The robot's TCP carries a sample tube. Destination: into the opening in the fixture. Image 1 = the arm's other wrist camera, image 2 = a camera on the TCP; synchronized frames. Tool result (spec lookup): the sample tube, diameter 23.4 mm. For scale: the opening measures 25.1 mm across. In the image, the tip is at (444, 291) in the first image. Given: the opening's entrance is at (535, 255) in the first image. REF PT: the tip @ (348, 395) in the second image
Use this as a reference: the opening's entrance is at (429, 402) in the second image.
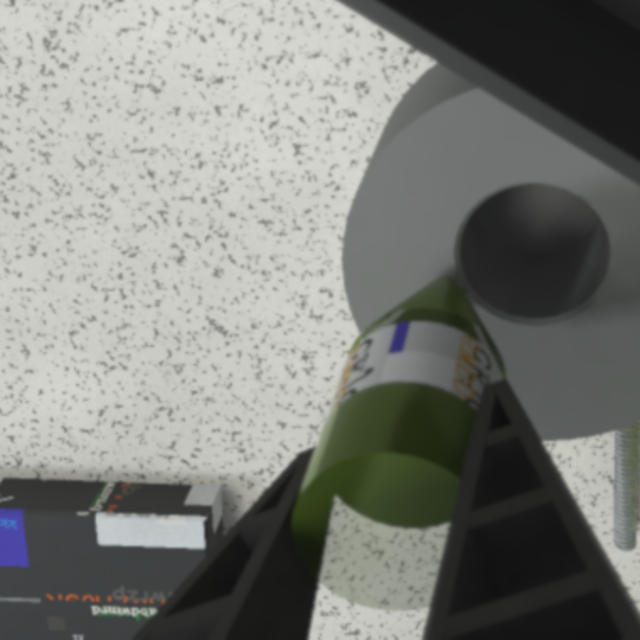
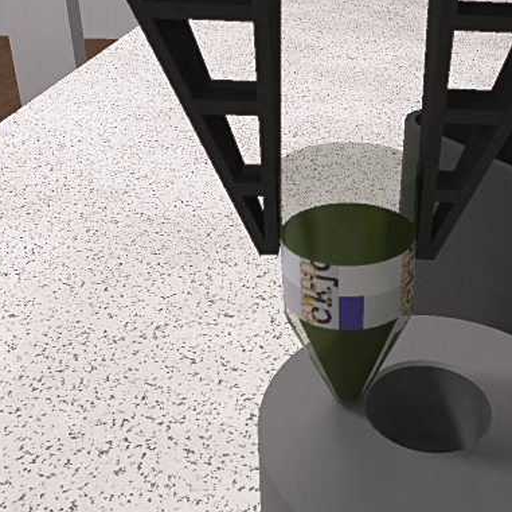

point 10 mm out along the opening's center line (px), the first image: (533, 289)
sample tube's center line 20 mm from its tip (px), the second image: (348, 310)
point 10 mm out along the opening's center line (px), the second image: (433, 361)
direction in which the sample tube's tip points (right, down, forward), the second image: [-0.02, 0.90, 0.44]
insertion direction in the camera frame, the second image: [-0.04, 0.91, 0.42]
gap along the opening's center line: 1.3 mm
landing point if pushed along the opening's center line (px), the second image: (348, 400)
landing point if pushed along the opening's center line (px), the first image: (445, 287)

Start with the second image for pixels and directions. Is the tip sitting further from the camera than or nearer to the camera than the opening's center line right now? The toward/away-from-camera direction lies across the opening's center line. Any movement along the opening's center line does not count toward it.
nearer

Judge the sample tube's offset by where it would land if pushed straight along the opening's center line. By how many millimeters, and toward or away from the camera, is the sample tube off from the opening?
1.3 mm toward the camera.

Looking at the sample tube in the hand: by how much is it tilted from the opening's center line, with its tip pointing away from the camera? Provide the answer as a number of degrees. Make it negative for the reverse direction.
+1

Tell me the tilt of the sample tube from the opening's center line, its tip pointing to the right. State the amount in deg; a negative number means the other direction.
+1
